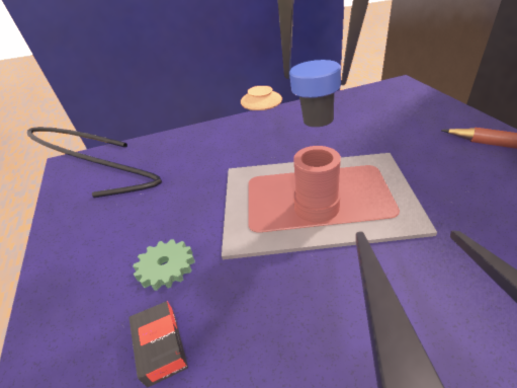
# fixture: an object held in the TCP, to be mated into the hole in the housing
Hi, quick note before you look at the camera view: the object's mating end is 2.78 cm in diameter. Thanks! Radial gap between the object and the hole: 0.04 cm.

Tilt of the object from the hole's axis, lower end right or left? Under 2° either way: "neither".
Right
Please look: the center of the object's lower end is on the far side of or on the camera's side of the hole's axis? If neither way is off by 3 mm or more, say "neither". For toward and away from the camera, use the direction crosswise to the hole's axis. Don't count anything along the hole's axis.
Far side
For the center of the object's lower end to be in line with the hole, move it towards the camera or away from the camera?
Towards
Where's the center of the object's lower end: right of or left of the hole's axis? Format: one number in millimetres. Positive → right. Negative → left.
1
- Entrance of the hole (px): (317, 157)
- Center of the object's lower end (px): (318, 120)
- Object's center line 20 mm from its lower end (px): (316, 96)
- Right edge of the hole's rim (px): (333, 157)
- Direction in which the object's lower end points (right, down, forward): [0.12, 0.73, 0.68]
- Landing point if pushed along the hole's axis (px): (318, 151)
